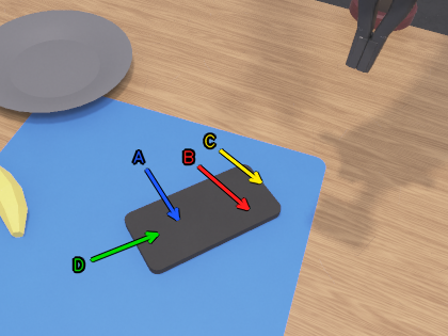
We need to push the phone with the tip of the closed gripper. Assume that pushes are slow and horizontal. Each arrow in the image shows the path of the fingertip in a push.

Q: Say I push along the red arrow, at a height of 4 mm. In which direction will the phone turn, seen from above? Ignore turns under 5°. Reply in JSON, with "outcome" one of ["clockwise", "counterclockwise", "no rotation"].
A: {"outcome": "clockwise"}
